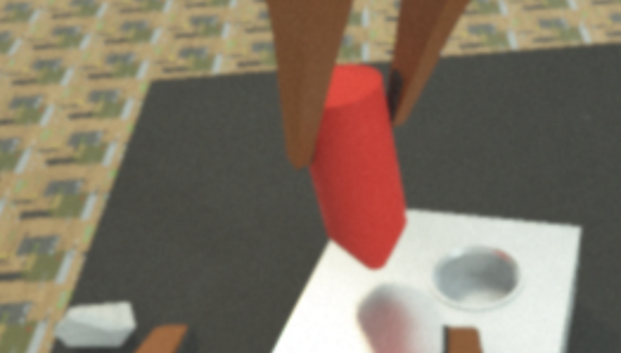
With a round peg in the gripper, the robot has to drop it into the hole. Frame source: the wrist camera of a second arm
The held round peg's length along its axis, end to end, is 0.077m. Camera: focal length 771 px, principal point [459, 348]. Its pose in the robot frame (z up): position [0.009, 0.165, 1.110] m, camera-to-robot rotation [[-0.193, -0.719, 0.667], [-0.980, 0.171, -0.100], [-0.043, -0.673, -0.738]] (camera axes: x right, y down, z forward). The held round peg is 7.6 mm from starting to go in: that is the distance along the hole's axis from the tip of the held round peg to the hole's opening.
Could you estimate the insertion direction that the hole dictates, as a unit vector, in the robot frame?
[0.00, 0.00, -1.00]
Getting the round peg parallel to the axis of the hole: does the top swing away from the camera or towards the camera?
towards
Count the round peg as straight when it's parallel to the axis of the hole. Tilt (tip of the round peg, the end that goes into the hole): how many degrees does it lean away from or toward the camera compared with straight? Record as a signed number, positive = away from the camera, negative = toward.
-4°
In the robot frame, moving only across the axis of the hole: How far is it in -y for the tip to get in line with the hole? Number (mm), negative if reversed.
40
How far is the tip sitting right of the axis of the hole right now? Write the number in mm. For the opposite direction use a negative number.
-41
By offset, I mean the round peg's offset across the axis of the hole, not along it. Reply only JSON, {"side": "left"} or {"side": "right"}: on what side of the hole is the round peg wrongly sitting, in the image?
{"side": "left"}
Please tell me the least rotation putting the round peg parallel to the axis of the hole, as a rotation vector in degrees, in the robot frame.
[3, -4, 0]
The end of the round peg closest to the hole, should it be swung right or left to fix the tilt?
It should be swung left.
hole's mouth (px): [476, 274]
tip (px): [376, 263]
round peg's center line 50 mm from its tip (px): [351, 155]
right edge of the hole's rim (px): [515, 270]
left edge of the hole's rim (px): [436, 278]
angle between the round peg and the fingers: 33°
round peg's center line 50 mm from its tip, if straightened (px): [359, 159]
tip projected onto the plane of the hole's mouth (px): [378, 277]
